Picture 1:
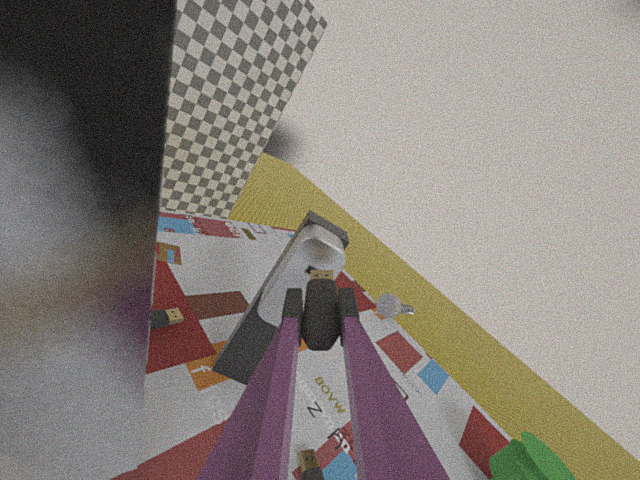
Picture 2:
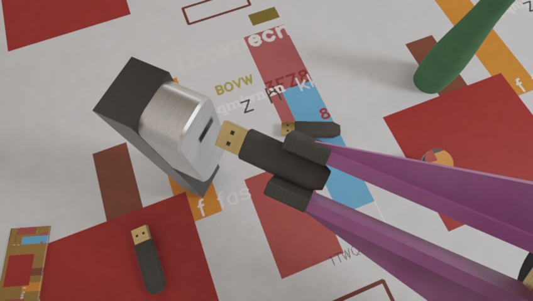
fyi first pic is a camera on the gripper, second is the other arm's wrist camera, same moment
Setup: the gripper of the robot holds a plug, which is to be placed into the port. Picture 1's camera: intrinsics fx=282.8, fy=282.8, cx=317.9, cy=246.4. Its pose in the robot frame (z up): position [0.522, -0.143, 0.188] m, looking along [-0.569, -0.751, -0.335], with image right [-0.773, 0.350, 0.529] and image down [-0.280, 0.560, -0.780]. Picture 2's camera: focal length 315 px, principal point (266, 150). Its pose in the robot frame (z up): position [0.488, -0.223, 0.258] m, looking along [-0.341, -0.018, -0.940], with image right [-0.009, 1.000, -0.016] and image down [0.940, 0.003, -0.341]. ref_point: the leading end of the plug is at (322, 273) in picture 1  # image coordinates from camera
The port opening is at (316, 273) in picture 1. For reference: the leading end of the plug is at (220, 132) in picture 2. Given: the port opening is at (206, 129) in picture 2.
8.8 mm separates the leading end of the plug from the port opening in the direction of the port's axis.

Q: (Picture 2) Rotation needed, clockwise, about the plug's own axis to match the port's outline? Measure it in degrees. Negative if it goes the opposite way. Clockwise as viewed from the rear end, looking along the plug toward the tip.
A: 33
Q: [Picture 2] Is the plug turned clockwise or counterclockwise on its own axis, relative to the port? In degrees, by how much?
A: 33° counterclockwise
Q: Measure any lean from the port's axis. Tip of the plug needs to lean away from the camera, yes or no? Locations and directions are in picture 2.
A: Yes
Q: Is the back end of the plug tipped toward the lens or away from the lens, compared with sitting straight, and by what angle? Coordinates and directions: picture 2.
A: Away from the lens, 2°
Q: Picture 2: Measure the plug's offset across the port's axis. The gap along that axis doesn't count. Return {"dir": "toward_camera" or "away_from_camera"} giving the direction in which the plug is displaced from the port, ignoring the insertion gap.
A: {"dir": "toward_camera"}
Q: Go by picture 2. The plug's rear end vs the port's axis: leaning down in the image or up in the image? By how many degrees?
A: 1° down
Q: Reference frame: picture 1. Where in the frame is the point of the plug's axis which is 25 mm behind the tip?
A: (321, 301)
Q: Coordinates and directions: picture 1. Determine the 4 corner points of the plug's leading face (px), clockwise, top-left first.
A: (310, 269), (333, 269), (333, 277), (310, 277)
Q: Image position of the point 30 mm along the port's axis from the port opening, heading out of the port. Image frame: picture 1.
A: (315, 304)
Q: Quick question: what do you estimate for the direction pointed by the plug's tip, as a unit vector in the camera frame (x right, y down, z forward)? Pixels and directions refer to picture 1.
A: [0.03, -0.42, 0.91]
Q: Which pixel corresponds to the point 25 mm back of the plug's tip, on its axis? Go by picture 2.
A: (271, 155)
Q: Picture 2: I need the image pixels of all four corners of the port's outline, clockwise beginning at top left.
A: (211, 117), (213, 121), (200, 142), (198, 138)
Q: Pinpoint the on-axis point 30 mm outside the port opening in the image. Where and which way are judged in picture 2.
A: (263, 155)
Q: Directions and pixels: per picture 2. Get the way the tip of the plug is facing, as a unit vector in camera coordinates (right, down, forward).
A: [-0.90, -0.41, 0.13]
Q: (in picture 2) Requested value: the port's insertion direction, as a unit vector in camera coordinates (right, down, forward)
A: [-0.90, -0.39, 0.16]
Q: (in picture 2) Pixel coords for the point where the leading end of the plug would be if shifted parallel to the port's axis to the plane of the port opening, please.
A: (203, 124)
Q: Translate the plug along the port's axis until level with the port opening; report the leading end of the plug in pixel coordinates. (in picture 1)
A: (321, 266)
